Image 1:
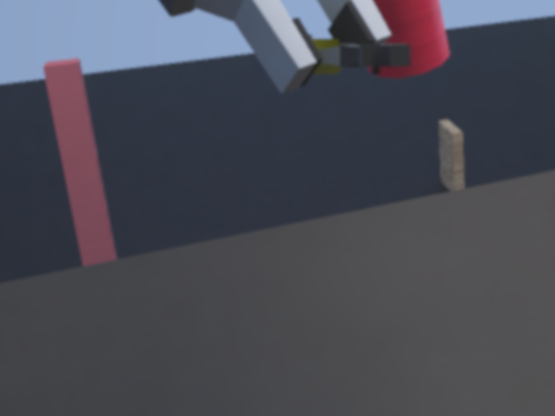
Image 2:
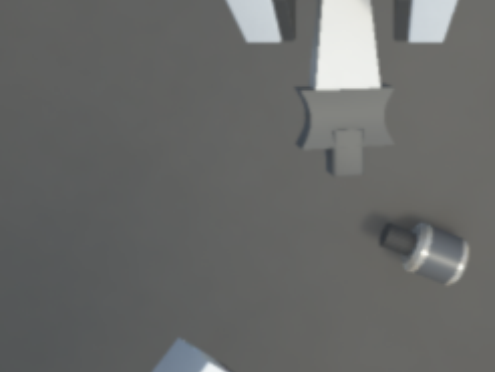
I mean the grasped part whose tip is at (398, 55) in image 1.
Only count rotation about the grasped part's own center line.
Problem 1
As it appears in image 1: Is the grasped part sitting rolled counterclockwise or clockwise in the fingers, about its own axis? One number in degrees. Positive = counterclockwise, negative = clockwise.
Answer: -17
